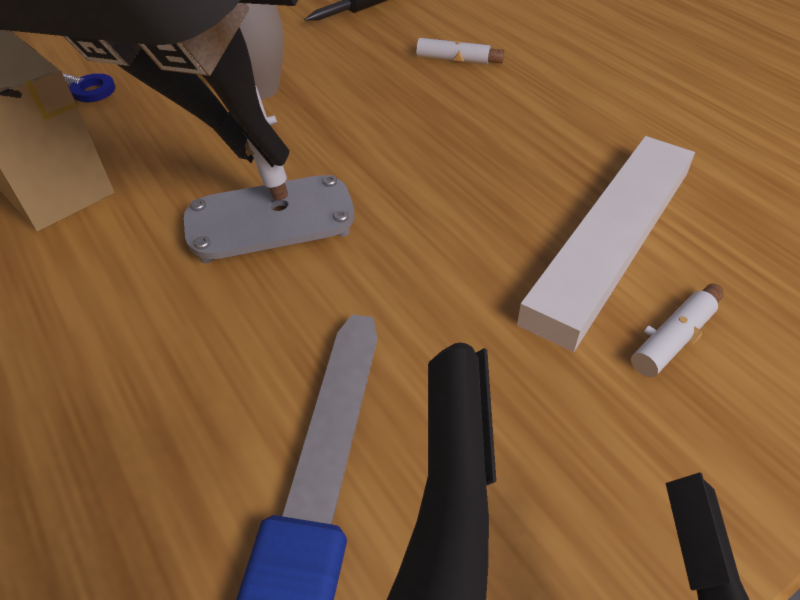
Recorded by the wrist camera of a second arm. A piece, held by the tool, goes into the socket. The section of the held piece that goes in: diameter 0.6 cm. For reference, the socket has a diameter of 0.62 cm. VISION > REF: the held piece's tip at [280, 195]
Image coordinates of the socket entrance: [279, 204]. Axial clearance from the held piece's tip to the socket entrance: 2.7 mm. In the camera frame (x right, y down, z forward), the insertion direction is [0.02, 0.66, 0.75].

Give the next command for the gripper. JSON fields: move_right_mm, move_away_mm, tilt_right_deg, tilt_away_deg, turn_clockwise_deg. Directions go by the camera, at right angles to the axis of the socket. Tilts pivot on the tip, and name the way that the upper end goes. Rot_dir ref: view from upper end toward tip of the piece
{"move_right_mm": -1.1, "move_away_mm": -1.5, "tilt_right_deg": 7, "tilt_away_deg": -5, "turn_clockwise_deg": 0}
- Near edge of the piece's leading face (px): [281, 200]
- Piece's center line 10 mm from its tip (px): [272, 172]
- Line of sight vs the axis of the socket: 51°
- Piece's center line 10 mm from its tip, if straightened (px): [275, 173]
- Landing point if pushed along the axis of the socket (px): [281, 201]
